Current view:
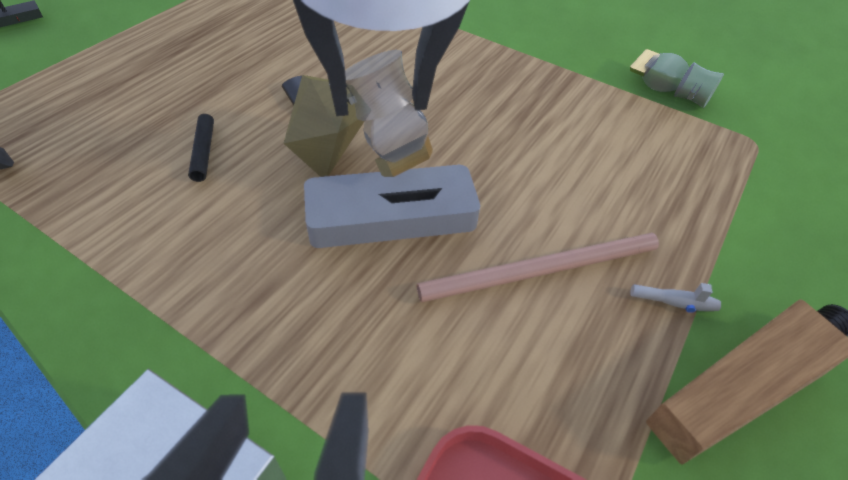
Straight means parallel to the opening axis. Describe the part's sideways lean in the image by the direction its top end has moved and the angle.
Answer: Left, 20°
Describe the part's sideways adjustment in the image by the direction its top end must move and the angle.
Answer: Right, 20°
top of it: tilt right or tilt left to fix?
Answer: right
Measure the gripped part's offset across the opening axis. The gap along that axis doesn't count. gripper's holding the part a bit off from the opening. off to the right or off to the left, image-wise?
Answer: to the left
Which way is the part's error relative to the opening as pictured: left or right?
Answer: Left
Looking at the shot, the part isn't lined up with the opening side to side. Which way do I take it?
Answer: Right
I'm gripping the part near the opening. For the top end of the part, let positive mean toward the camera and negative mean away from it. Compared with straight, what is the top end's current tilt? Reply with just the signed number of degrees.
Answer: -13
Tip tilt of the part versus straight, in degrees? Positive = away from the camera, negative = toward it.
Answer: -13°
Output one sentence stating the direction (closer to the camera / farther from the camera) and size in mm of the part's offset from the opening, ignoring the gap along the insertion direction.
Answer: The part is 6.9 mm farther from the camera.
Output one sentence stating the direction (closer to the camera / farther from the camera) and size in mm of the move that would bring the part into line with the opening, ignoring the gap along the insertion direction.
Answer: Move it 6.9 mm closer to the camera.
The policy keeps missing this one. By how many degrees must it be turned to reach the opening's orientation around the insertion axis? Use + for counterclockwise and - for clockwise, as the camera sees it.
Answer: -15°
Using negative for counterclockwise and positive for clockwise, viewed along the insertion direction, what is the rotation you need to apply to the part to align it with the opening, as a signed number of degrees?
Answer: +15°
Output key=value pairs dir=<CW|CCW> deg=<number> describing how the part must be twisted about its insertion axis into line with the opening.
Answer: dir=CW deg=15
